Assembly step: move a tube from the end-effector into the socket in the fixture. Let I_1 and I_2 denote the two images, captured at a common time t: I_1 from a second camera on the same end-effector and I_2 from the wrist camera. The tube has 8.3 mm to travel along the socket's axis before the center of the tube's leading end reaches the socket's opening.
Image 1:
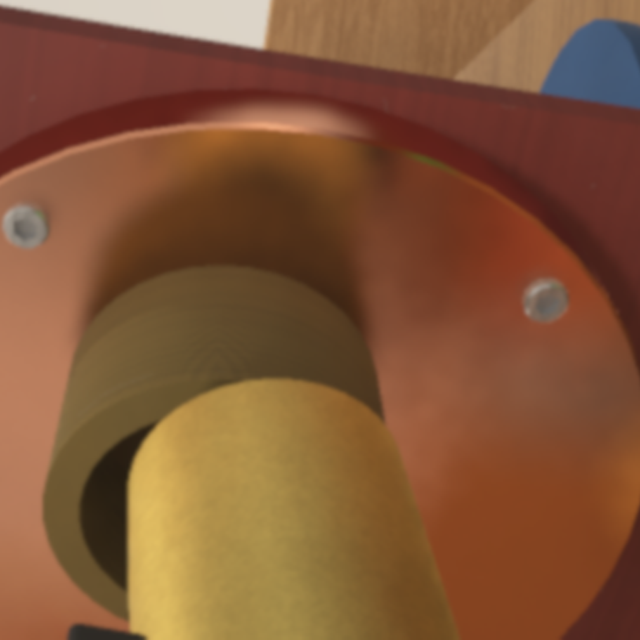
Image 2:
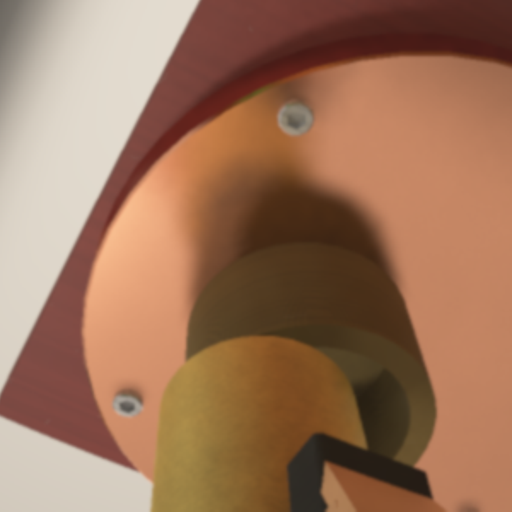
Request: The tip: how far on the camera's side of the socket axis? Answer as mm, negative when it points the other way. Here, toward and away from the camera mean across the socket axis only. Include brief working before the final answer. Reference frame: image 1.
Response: Image 1: tip at (267, 491), socket at (220, 523)
Image 2: tip at (258, 418), socket at (310, 427)
Let g be the gap along the axis, d the offset away from image 1's camera, and s the offset to the right in image 1
s ≈ 6.0 mm
In image 1 it looks -4.1 mm out along the axis: 0.65 g + 0.76 d - 0.02 s = -4.1
In image 2 it looks -8.7 mm across the axis (right is positive): 0.9 d + 0.43 s = -8.7
Solving: g = 8.5 mm, d = -12.5 mm
Final answer: 12.5
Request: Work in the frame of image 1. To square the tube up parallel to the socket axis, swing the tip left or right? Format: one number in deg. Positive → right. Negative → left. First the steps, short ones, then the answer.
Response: Tip at (267, 491)
20 mm back along its center line: (284, 600)
If it were straight, that would be at (270, 602)
The difference has a component of 14.6 px right
At about 9.08 px/mm, that's 14.6 / 9.08 = 1.6 mm
Its back end leans asin(1.6 / 20) = 5° that way, so its tip points left
Final answer: 5
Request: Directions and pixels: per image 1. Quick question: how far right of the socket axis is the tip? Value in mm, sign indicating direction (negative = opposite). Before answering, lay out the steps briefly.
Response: Tip at (267, 491), socket at (220, 523)
Gap along the axis ≈ 8.3 mm
Pushed straight in, it lands at (266, 451)
Its miss has a component of 46.0 px right
Scale that way ≈ 7.62 px/mm
Offset = 46.0 / 7.62 = 6.0 mm
Final answer: 6.0
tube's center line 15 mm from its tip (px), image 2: (262, 472)
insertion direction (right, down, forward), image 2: [-0.03, -0.28, 0.96]
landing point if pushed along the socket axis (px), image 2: (256, 389)
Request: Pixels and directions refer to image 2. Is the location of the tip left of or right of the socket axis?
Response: left
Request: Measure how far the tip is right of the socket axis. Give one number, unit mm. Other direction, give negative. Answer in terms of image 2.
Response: -9.1
